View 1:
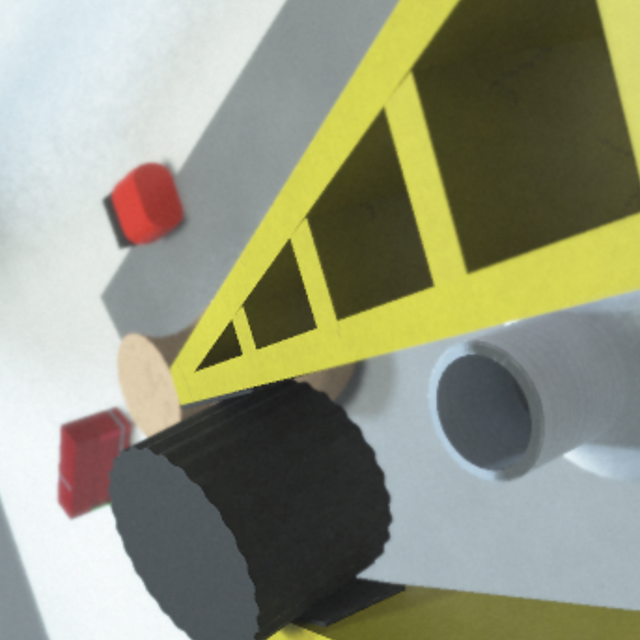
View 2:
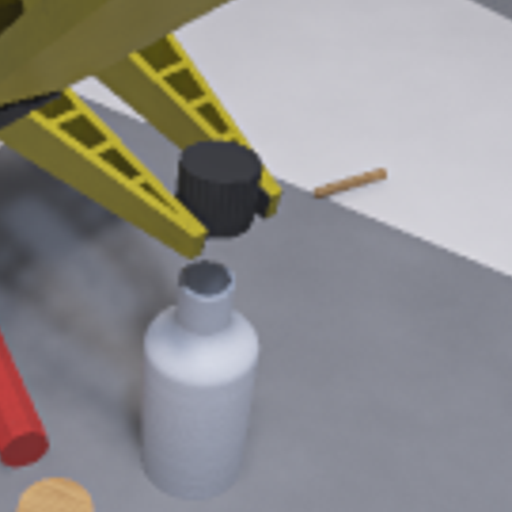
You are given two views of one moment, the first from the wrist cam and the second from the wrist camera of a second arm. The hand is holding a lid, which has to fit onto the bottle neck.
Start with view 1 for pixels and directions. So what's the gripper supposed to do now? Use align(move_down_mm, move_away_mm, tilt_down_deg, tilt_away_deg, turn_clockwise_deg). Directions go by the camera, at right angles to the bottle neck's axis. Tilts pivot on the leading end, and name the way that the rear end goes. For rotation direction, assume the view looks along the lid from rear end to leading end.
align(1.5, -1.4, -6, 1, 0)
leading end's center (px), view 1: (311, 476)
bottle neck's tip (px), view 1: (481, 413)
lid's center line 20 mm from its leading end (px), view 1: (186, 550)
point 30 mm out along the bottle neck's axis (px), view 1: (323, 484)
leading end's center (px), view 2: (213, 216)
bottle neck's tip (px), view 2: (206, 279)
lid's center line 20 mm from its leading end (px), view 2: (220, 164)
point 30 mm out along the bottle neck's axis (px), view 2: (212, 212)
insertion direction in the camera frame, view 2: [0.07, 0.68, 0.73]
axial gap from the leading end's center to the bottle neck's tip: 30 mm
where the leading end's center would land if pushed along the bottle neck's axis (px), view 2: (207, 282)
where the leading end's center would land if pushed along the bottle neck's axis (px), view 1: (470, 406)
